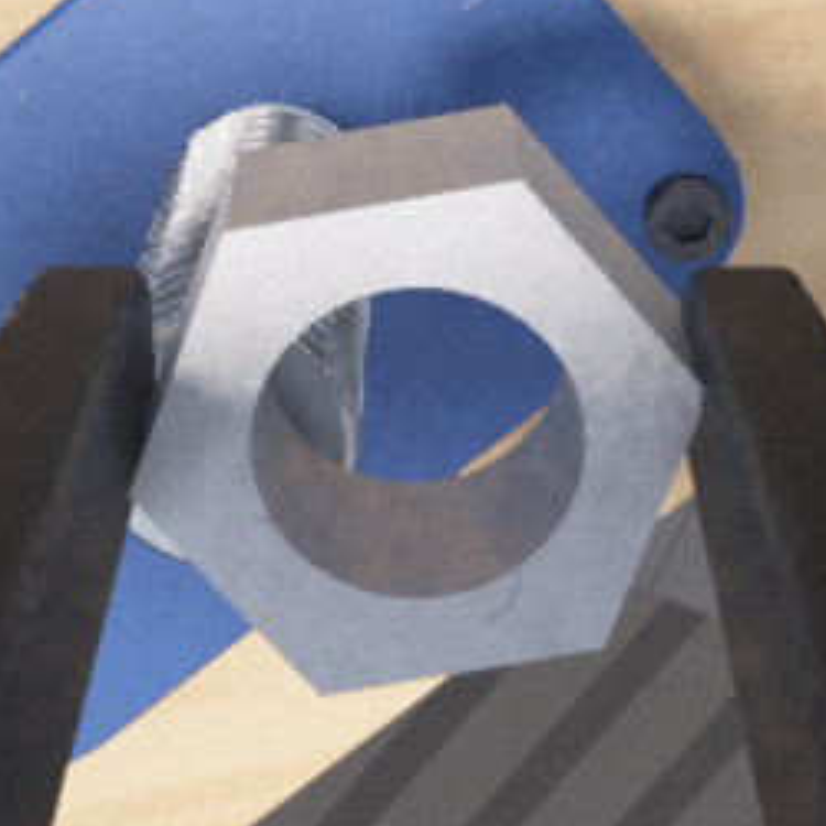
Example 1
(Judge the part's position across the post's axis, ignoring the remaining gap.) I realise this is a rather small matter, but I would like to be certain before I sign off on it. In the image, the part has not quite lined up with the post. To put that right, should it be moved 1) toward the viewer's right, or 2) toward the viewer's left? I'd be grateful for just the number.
2
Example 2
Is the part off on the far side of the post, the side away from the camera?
No
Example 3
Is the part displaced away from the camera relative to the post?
No
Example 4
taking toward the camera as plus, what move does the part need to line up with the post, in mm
-8.6 mm
